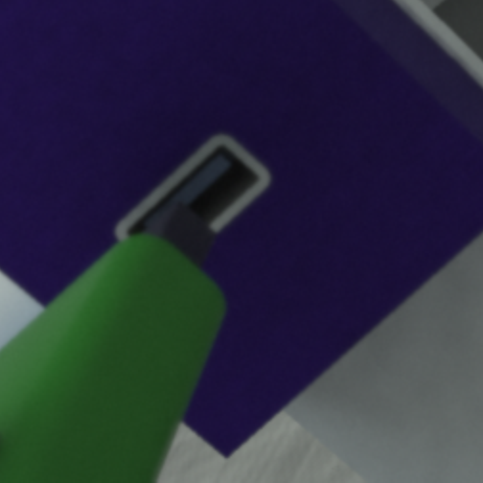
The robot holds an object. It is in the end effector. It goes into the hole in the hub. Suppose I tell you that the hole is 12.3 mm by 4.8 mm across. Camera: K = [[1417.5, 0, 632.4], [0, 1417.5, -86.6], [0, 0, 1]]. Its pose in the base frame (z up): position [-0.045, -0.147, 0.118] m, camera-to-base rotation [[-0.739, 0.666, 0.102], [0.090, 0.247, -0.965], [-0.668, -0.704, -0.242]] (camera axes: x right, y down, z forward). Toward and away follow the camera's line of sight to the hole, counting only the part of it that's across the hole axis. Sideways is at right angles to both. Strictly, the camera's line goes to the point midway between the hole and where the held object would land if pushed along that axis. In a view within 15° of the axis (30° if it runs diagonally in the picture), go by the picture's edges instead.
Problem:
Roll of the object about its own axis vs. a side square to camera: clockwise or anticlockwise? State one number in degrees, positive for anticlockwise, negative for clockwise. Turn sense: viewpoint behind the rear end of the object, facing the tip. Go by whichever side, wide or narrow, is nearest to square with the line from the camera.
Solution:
-18
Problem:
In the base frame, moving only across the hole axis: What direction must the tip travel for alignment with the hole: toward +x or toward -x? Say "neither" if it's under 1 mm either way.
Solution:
-x
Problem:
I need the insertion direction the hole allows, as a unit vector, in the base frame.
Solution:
[0.00, -1.00, 0.00]
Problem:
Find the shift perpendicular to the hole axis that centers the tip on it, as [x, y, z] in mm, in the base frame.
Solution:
[-3.7, 0.0, 0.1]
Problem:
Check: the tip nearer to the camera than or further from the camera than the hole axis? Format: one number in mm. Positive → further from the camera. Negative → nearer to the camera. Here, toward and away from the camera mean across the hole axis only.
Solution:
3
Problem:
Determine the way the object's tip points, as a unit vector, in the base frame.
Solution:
[-0.02, -1.00, -0.01]
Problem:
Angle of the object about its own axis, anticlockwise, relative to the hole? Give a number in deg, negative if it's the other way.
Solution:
0
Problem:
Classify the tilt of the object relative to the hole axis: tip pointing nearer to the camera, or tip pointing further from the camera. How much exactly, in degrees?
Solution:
1° nearer
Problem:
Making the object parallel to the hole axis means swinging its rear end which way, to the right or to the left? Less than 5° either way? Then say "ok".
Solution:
ok
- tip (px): (150, 259)
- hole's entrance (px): (192, 205)
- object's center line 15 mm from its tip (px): (97, 357)
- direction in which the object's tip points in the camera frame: [-0.06, -0.26, 0.96]
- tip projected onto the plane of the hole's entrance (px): (163, 232)
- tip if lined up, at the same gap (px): (180, 231)
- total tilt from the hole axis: 2°
